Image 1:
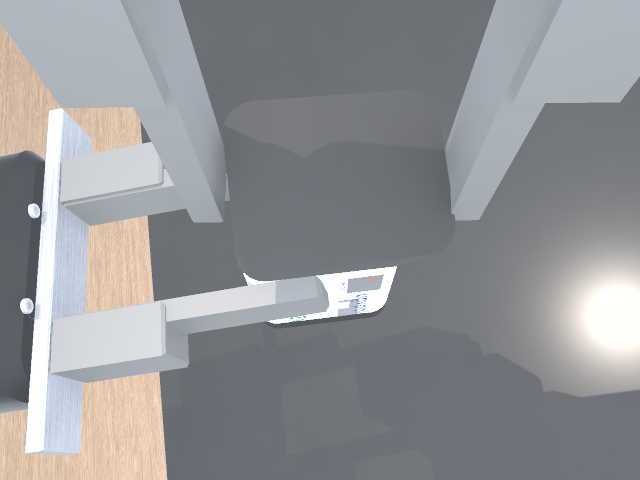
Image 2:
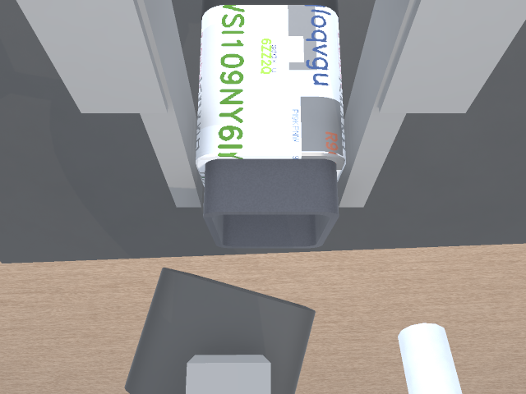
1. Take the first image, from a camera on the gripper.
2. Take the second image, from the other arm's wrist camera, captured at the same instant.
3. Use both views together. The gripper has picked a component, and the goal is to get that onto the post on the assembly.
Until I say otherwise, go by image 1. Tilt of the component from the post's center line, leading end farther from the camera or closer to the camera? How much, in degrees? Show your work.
Leading end at (323, 203)
20 mm back along its center line: (334, 187)
If it were straight, that would be at (323, 168)
The difference has a component of 18.2 px closer to the camera
At about 3.51 px/mm, that's 18.2 / 3.51 = 5.2 mm
Its tail end leans asin(5.2 / 20) = 15° that way, so its leading end points farther from the camera
So: 15° farther

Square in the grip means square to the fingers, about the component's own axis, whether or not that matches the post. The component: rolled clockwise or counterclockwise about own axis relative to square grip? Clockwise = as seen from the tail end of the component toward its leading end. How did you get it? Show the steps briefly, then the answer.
Across its leading end, its midline runs from (231, 212) to (412, 194)
Square in the fingers, that would run from (231, 201) to (413, 204)
So it's rolled about 7° counterclockwise
So: counterclockwise

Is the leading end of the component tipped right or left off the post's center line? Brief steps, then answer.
Leading end at (323, 203)
20 mm back along its center line: (334, 187)
If it were straight, that would be at (323, 168)
The difference has a component of 10.5 px right
At about 3.98 px/mm, that's 10.5 / 3.98 = 2.6 mm
Its tail end leans asin(2.6 / 20) = 7° that way, so its leading end points left
So: left

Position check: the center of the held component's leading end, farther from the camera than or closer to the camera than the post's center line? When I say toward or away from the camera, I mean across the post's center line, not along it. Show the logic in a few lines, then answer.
Image 1: leading end at (323, 203), post at (316, 205)
Image 2: leading end at (243, 289), post at (270, 232)
Let g be the gap along the axis, d the offset away from image 1's camera, and s the offset to the right in image 1
s ≈ 2.3 mm
In image 1 it looks 0.5 mm out along the axis: 0.44 g + 0.9 d - 0.01 s = 0.5
In image 2 it looks 16.4 mm out along the axis: 0.97 g + 0.02 d + 0.22 s = 16.4
Solving: g = 16.5 mm, d = -7.5 mm
So: closer

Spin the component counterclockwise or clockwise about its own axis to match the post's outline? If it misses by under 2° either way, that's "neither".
neither
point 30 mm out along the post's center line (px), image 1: (313, 155)
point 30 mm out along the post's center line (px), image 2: (270, 337)
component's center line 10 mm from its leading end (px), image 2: (234, 323)
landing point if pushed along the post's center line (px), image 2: (244, 234)
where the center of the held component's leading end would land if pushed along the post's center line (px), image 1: (324, 226)
